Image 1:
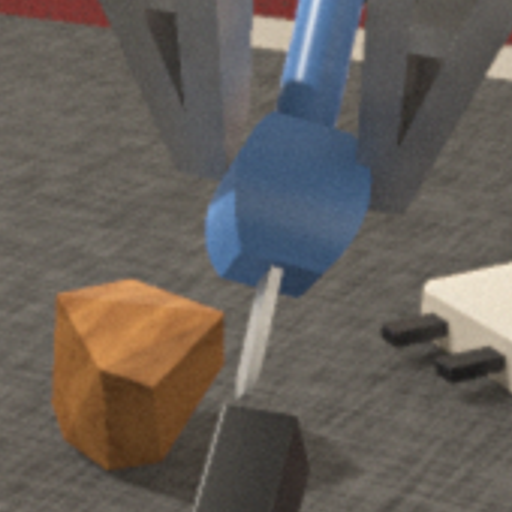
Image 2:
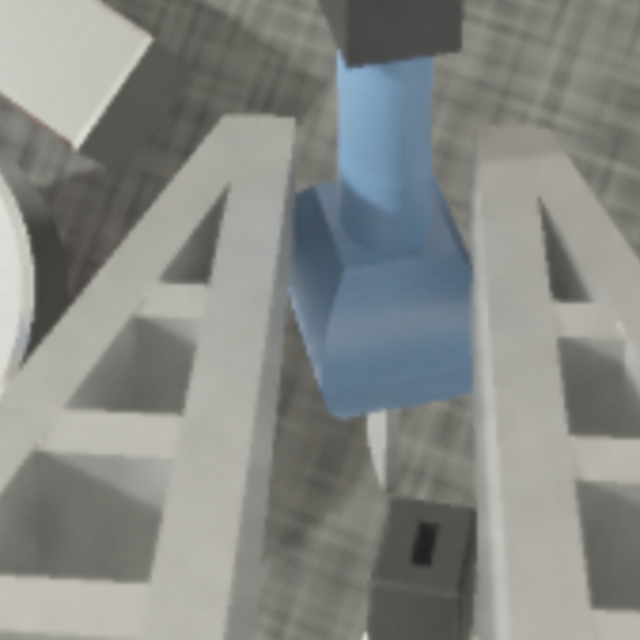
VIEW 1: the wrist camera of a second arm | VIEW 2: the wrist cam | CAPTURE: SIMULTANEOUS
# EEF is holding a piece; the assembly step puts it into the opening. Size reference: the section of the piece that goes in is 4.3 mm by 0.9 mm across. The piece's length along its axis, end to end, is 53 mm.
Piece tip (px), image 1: [243, 397]
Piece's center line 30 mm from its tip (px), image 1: [319, 55]
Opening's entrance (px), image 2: [425, 542]
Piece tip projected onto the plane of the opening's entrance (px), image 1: [232, 436]
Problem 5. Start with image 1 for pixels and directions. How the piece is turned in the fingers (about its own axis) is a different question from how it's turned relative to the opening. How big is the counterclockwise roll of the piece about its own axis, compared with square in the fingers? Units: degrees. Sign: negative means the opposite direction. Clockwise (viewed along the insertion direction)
16
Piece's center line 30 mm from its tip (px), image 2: [384, 116]
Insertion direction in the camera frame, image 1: [-0.28, 0.85, -0.45]
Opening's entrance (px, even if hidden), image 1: [268, 434]
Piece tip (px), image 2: [383, 478]
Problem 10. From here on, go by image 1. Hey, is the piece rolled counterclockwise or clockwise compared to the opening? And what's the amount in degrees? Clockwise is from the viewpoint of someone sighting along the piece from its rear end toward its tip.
Counterclockwise, 24°
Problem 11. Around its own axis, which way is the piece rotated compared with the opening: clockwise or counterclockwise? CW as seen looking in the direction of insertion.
Counterclockwise
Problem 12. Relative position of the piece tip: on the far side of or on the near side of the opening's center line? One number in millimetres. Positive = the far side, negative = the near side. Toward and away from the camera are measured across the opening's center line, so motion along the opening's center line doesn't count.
1.9
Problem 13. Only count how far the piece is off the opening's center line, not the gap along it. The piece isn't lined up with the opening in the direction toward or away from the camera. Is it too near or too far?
Too far
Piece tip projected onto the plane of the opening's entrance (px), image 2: [381, 524]
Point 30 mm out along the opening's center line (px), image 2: [445, 121]
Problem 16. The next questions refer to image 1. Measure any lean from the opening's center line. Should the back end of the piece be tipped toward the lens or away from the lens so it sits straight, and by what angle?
Away from the lens, 13°
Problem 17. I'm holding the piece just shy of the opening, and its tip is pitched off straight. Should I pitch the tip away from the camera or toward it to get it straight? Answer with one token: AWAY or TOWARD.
TOWARD
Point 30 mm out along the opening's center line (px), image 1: [351, 128]
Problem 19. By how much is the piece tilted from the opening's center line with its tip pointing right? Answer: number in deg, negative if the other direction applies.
3
